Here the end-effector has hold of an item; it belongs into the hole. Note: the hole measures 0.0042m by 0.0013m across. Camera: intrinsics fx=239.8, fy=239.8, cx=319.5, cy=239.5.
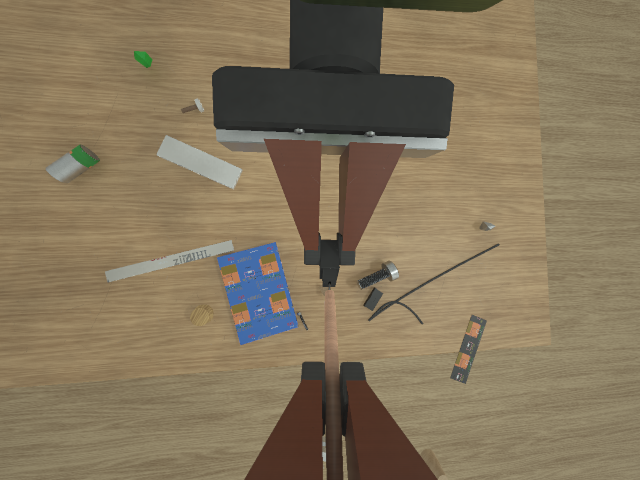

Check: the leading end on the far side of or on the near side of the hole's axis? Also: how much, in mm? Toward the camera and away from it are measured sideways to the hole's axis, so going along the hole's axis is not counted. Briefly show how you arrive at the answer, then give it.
Leading end at [329, 285], hole at [329, 283]
Gap along the axis ≈ 0.5 mm
Pushed straight in, it lands at [329, 284]
Its miss has a component of 1.0 px to the far side
Scale that way ≈ 0.8 px/mm
Offset = 1.0 / 0.8 = 1.2 mm
Final answer: 1.2 mm to the far side
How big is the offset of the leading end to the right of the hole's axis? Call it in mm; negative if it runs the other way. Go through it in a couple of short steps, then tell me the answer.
Leading end at [329, 285], hole at [329, 283]
Gap along the axis ≈ 0.5 mm
Pushed straight in, it lands at [329, 284]
Its miss has a component of 0.3 px left
Scale that way ≈ 1.88 px/mm
Offset = 0.3 / 1.88 = 0.2 mm
Final answer: -0.2
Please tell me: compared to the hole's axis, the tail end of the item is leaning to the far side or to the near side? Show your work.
If it were straight, the item would be seen about 65° from end-on
It's seen about 53° from end-on
Its tail end leans 65 - 53 = 12° to the near side, so its leading end points to the far side
Final answer: Near side
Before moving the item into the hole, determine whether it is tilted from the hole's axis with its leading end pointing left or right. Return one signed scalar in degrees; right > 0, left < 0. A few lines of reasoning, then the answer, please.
Leading end at [329, 285]
50 mm back along its center line: [332, 392]
If it were straight, that would be at [333, 397]
The difference has a component of 0.8 px left
At about 2.53 px/mm, that's 0.8 / 2.53 = 0.3 mm
Its tail end leans asin(0.3 / 50) = 0° that way
Final answer: 0
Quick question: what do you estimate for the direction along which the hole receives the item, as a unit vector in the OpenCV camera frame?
[-0.01, -0.82, 0.58]
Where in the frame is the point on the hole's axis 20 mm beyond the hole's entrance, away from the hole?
[331, 321]
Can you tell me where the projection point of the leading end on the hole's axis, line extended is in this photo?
[329, 284]
